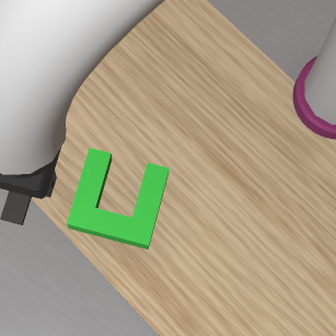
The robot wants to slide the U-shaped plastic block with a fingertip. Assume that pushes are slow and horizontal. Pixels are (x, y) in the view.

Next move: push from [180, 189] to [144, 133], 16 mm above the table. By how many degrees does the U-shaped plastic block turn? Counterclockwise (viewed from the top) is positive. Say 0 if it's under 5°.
30

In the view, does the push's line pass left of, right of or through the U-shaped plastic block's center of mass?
Right of it

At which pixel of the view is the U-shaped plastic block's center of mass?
[117, 203]

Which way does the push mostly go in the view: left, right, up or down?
up
